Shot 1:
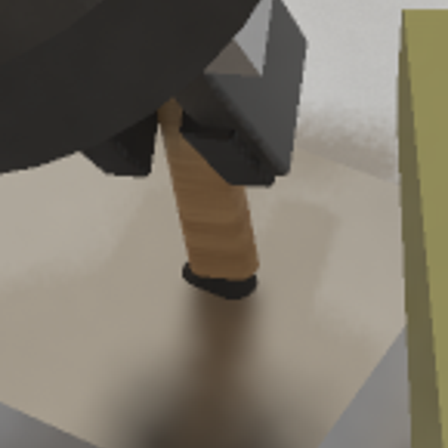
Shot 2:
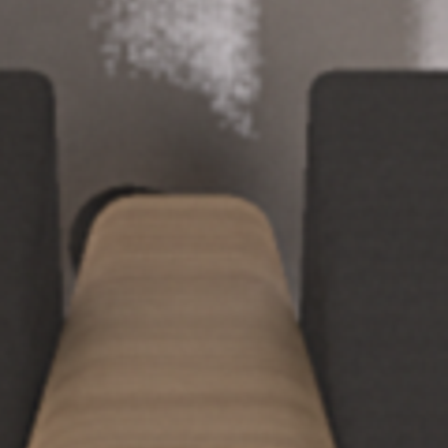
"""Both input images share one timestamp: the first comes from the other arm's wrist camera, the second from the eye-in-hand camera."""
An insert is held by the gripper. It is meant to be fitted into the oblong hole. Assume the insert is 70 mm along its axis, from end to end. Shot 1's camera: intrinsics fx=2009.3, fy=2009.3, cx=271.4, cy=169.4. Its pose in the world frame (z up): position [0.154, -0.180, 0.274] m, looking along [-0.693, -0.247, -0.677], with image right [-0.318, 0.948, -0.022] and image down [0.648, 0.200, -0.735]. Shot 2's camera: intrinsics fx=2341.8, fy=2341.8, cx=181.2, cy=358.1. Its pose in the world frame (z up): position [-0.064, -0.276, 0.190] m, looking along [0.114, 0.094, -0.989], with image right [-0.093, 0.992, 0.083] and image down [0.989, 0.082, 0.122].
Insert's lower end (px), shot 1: [224, 265]
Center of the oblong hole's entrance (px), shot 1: [219, 276]
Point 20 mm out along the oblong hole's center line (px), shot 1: [214, 184]
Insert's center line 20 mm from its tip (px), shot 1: [207, 177]
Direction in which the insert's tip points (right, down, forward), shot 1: [0.12, 0.70, 0.70]
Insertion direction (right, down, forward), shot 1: [0.02, 0.74, 0.68]
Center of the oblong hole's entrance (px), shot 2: [169, 257]
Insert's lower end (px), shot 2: [181, 243]
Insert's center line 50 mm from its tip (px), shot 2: [181, 411]
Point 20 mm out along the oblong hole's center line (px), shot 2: [198, 287]
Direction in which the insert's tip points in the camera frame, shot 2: [0.00, -0.18, 0.98]
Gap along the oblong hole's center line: 2 mm
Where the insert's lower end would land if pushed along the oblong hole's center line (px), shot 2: [179, 241]
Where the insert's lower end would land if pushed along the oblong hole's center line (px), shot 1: [225, 273]
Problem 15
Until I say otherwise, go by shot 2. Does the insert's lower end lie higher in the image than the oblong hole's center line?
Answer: Yes
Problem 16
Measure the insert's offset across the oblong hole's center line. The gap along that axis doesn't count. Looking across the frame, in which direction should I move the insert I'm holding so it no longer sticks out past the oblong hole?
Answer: To the left.
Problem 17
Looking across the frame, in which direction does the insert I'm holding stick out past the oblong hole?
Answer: To the right.
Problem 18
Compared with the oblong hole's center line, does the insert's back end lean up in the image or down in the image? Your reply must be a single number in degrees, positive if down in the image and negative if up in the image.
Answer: 4
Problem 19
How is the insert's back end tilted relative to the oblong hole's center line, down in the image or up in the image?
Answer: Down
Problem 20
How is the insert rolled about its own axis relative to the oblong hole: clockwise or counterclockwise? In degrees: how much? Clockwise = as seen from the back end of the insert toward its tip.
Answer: Counterclockwise, 17°
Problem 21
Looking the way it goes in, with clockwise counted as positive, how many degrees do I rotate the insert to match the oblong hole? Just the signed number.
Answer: +17
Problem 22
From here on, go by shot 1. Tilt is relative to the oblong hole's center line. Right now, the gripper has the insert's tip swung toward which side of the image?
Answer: Right
